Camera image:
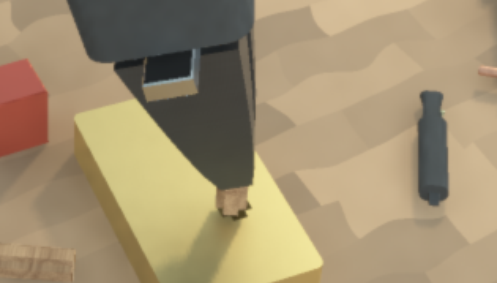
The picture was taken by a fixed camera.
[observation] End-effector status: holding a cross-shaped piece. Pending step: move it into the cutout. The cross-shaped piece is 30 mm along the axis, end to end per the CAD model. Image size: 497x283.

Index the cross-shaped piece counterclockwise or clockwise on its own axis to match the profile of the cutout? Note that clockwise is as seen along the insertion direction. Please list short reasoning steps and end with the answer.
Across its bottom, its midline runs from [215, 203] to [246, 205]
Matched to the cutout, that would run from [216, 208] to [245, 200]
So it's rolled about 26° clockwise
Answer: Counterclockwise
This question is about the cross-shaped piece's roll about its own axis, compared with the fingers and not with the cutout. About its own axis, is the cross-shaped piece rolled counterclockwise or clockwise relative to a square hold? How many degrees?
1° clockwise
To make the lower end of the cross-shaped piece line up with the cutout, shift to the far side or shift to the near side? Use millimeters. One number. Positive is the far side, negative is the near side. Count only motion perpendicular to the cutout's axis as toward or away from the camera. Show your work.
Bottom at [230, 204], cutout at [234, 207]
Gap along the axis ≈ 2.1 mm
Pushed straight in, it lands at [230, 208]
Its miss has a component of 1.5 px to the near side
Scale that way ≈ 2.36 px/mm
Offset = 1.5 / 2.36 = 0.6 mm
Answer: 0.6
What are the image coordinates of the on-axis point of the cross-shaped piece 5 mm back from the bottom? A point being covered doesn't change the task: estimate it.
[231, 193]
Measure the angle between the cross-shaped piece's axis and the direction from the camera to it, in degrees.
43
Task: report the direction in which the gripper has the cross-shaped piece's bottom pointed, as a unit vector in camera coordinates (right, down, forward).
[-0.10, 0.74, 0.66]
